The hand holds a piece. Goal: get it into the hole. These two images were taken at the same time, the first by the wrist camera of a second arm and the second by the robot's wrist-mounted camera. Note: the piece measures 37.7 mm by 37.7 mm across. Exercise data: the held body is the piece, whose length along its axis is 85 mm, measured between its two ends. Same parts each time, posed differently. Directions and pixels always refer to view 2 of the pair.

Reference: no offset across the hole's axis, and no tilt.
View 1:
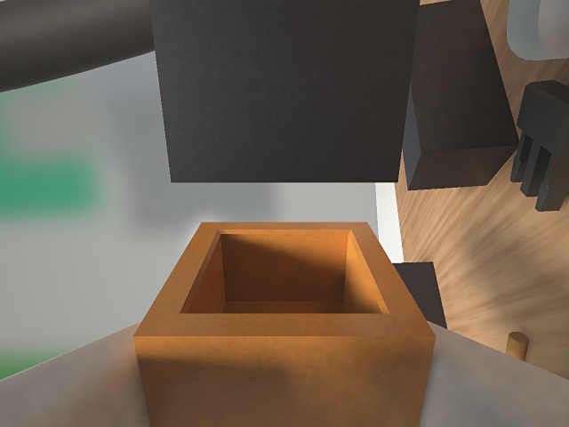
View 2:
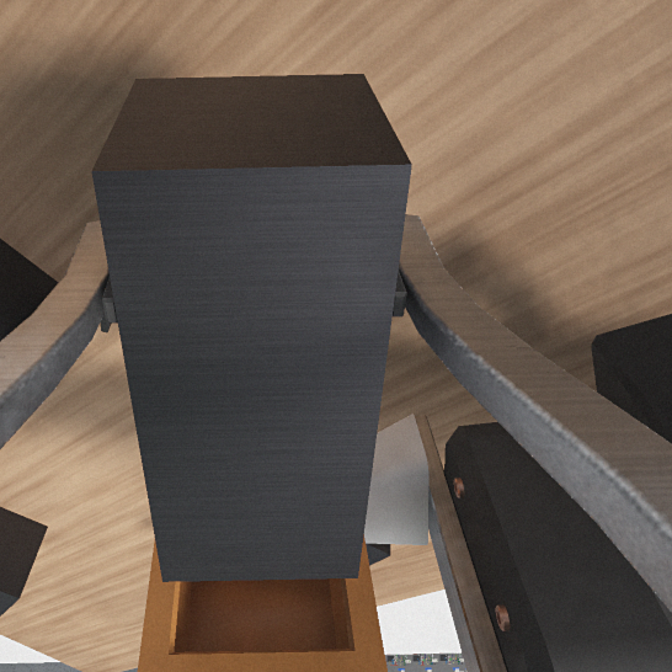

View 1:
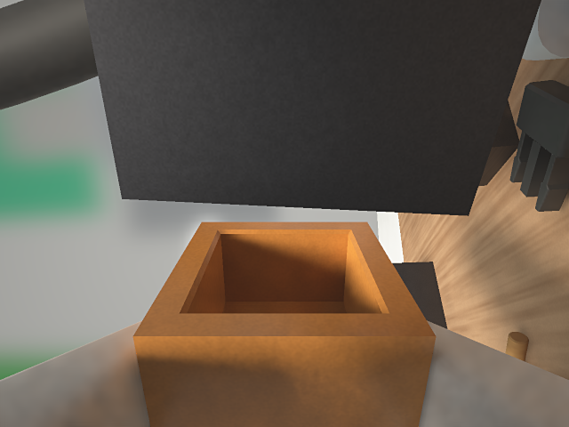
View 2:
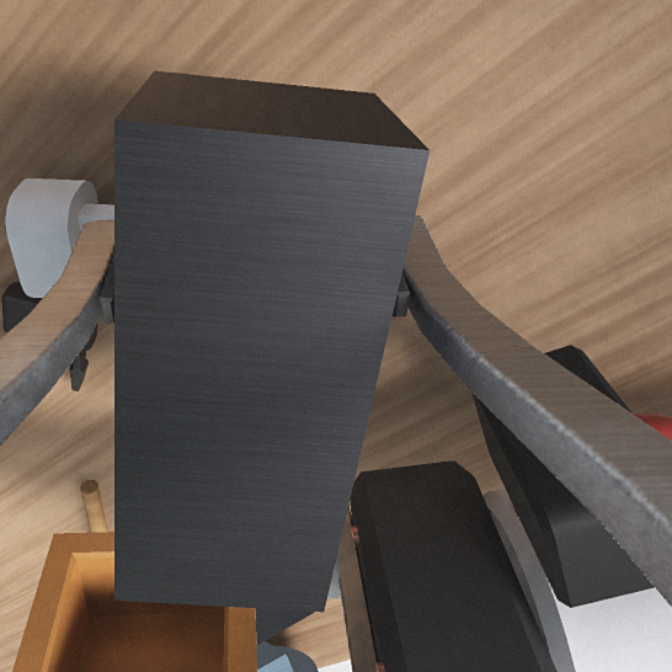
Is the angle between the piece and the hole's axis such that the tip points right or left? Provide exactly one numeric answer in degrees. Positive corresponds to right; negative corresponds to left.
-7
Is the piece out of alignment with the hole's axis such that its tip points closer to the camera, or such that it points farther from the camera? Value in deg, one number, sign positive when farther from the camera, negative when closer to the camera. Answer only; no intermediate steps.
-1
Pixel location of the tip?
(223, 525)
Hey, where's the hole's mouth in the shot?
(140, 624)
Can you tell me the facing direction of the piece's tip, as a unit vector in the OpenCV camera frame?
[-0.10, 0.88, 0.47]

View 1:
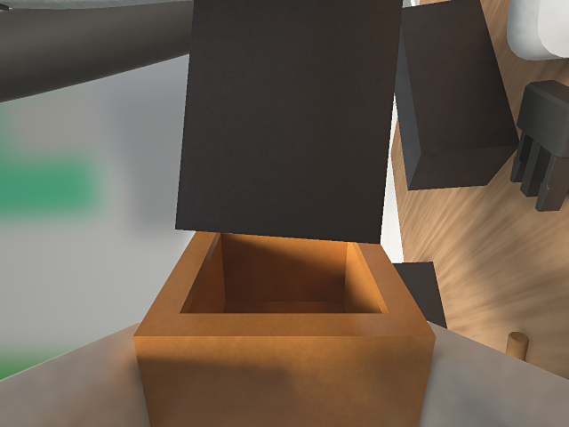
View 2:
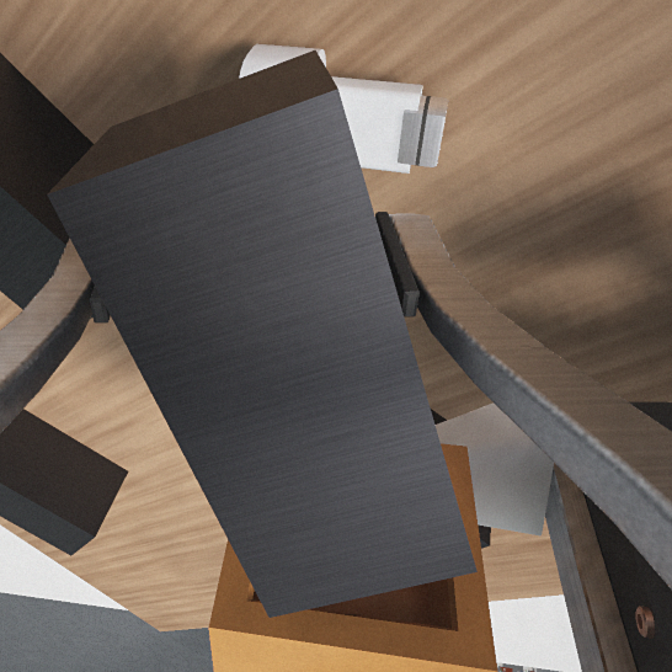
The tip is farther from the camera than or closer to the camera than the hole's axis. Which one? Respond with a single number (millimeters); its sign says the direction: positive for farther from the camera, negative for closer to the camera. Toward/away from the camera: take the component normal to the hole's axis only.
-4
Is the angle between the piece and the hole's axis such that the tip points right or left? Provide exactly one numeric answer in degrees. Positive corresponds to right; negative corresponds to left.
20
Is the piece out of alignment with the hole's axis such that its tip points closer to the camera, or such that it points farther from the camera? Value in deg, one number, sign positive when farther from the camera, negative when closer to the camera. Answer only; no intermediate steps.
-4
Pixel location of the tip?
(356, 514)
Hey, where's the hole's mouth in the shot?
(353, 525)
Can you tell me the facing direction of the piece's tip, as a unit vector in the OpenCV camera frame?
[0.34, 0.84, 0.43]

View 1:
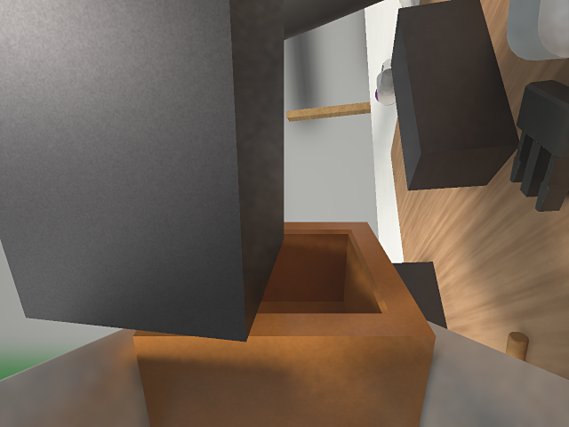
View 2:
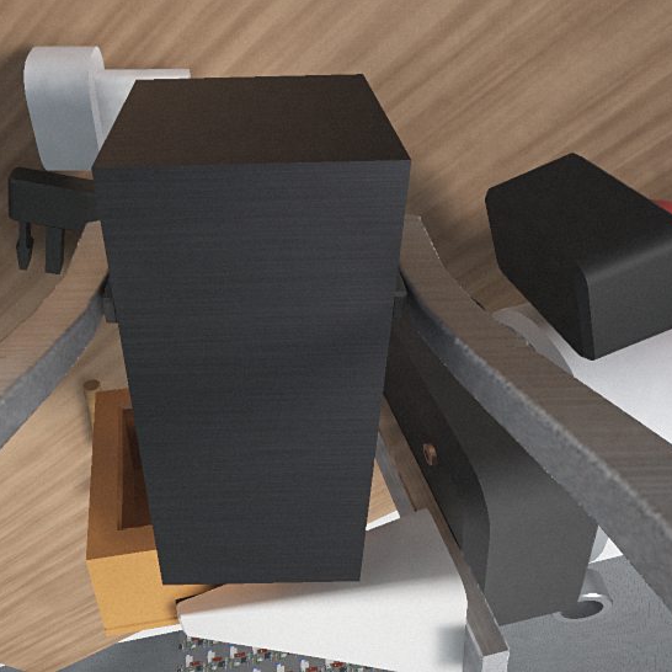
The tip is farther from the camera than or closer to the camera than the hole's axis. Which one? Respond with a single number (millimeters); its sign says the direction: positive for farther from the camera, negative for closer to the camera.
-21
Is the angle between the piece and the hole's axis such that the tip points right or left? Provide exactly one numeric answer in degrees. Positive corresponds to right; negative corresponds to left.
0
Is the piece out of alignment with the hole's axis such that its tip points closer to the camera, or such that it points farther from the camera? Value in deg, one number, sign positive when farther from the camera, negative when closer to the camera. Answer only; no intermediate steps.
0
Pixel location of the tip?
(259, 502)
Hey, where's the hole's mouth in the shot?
(200, 449)
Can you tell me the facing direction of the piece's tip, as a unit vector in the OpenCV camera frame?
[0.02, 0.83, 0.56]

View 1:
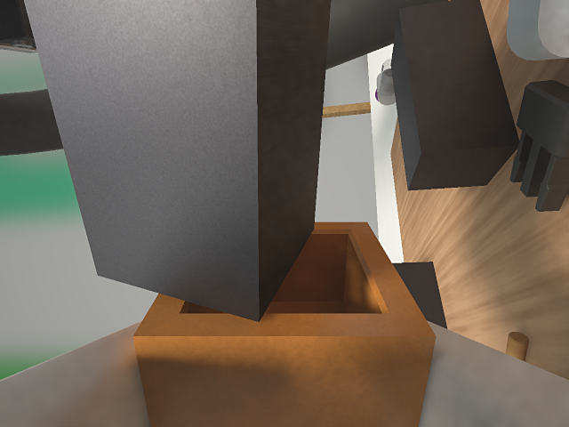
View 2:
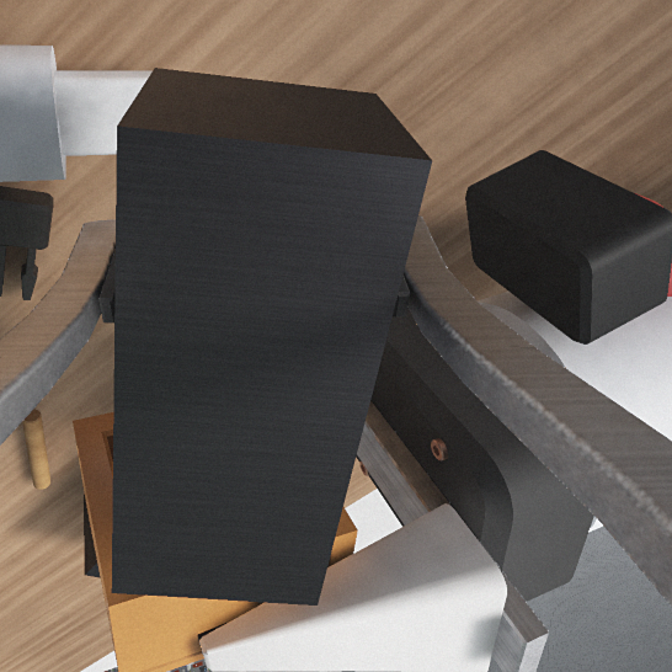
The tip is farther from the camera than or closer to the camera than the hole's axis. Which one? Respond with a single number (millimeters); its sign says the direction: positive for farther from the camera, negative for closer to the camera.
-16
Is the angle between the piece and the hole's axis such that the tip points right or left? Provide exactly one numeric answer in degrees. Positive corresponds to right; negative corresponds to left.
-5
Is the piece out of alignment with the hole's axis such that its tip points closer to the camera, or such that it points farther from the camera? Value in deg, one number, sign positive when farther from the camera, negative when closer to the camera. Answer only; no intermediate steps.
-3
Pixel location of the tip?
(218, 518)
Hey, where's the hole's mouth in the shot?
(203, 470)
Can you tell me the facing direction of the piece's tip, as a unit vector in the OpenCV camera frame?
[-0.11, 0.86, 0.49]

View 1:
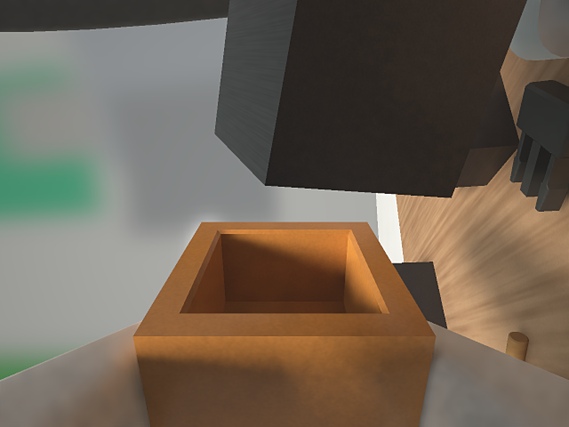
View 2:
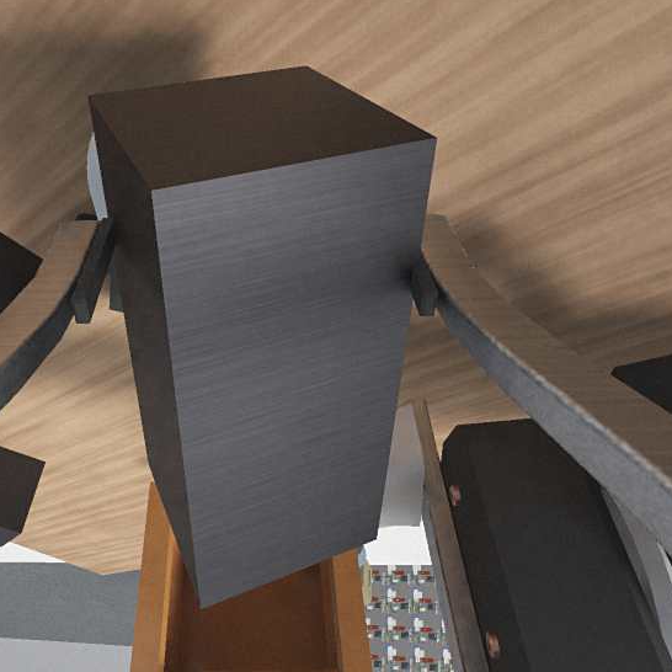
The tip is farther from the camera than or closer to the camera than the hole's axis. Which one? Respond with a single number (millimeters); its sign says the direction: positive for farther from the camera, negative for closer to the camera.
7
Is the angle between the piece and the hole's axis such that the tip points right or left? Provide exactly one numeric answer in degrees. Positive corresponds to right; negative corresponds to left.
0
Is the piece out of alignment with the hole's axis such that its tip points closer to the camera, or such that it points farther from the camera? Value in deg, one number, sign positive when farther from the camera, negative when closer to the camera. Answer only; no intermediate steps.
-11
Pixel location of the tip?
(255, 499)
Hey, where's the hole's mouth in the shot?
(249, 580)
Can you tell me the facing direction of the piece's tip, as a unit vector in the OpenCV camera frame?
[0.02, 0.82, 0.57]
